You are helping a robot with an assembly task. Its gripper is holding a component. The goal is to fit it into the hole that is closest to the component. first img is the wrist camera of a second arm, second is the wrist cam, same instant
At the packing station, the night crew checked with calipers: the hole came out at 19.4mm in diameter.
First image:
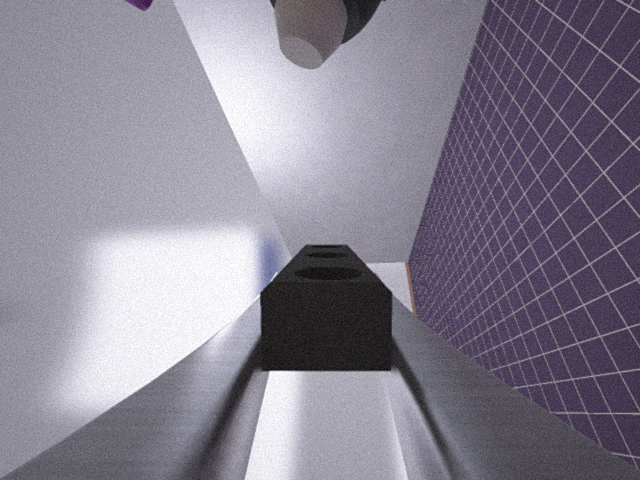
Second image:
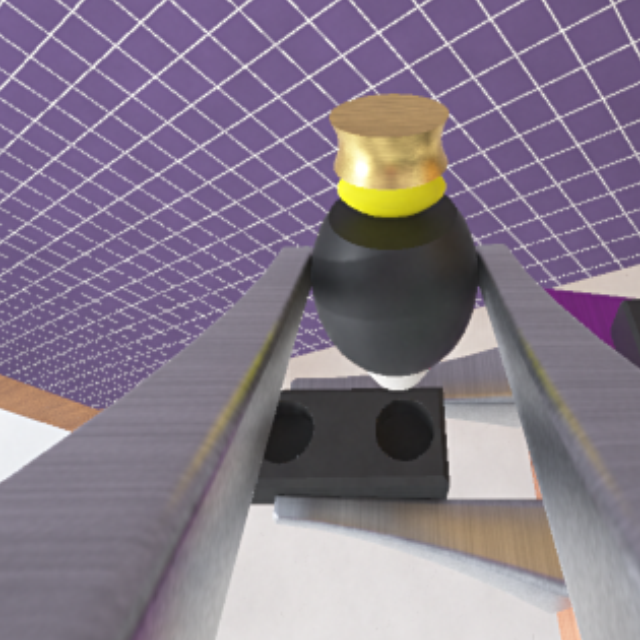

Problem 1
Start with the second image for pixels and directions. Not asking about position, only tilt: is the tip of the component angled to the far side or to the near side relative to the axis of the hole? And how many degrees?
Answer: 17° to the near side

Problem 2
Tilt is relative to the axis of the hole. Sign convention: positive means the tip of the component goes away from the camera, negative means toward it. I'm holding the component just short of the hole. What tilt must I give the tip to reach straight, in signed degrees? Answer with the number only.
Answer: 17

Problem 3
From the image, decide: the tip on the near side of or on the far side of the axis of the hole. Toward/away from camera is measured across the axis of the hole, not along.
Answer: near side

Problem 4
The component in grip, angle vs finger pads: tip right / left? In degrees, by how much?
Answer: 1° right
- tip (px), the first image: (301, 54)
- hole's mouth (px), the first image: (329, 272)
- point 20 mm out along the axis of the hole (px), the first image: (329, 201)
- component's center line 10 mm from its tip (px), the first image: (311, 17)
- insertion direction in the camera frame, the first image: [0.00, 1.00, 0.08]
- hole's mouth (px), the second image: (404, 428)
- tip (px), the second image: (398, 369)
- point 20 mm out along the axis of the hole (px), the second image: (405, 403)
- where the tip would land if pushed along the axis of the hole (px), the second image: (398, 454)
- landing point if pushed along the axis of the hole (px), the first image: (302, 270)

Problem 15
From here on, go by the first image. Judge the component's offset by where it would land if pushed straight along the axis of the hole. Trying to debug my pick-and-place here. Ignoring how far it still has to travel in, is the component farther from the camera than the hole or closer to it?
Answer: Farther
